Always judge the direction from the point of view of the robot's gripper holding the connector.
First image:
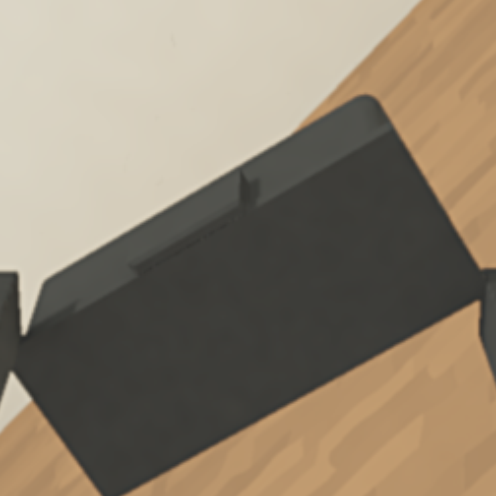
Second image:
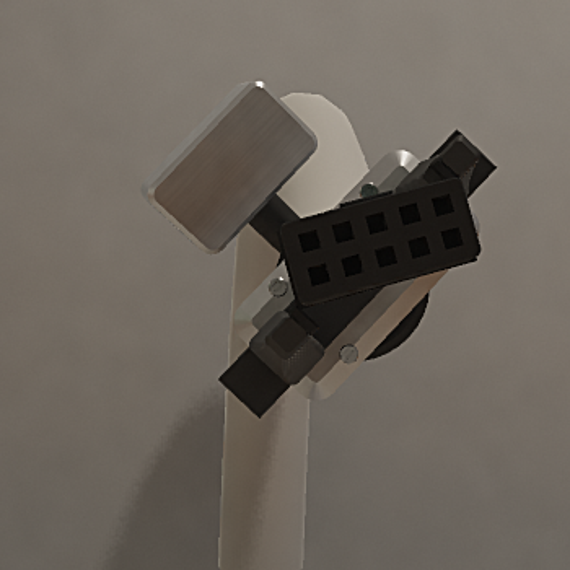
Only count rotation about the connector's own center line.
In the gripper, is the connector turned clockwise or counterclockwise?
counterclockwise
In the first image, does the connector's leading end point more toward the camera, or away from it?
away
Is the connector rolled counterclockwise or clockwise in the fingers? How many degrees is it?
counterclockwise, 31°
